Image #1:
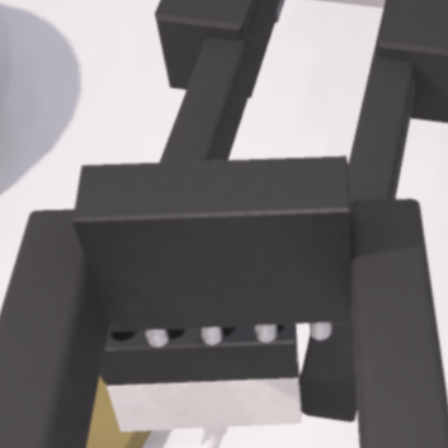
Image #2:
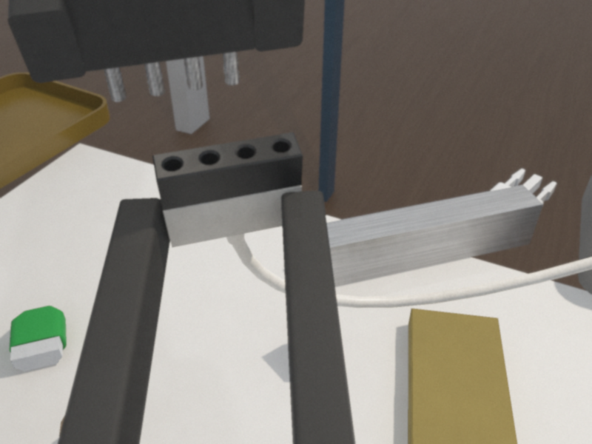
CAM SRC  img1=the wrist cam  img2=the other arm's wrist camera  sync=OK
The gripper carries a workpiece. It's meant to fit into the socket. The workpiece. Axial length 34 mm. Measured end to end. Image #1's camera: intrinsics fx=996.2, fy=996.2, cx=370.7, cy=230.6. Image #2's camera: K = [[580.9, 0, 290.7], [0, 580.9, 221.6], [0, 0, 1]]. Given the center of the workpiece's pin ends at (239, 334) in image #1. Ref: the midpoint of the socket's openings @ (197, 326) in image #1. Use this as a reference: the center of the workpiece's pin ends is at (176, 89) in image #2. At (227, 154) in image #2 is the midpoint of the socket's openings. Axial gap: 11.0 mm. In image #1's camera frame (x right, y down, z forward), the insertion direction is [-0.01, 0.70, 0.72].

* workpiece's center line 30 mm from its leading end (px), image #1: (216, 207)
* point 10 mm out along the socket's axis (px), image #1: (190, 286)
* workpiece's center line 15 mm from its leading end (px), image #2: (165, 21)
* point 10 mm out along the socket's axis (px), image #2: (224, 119)
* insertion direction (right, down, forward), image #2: [-0.02, 0.63, 0.77]
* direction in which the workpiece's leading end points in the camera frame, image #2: [0.01, 0.72, 0.70]
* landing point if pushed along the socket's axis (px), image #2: (183, 128)
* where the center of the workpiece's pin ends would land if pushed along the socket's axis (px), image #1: (245, 377)
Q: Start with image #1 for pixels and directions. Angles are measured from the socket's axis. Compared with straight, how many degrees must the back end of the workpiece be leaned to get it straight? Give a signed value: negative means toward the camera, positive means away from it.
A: +7°
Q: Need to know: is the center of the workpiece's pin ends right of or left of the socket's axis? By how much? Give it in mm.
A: right, 6.2 mm
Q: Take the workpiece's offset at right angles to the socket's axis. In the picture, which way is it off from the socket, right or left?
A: right
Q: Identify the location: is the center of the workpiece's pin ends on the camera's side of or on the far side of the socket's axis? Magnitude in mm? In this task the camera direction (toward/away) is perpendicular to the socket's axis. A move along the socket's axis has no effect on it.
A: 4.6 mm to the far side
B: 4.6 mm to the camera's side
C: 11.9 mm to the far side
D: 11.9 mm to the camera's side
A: D
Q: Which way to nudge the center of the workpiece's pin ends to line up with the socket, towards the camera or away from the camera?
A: away
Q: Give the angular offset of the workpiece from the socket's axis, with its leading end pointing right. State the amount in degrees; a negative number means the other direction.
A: +1
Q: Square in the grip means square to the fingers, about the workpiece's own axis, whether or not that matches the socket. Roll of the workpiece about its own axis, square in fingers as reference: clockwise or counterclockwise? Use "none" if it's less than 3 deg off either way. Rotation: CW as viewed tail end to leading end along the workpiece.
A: none
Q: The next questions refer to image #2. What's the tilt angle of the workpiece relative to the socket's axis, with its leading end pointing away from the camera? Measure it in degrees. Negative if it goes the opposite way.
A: -7
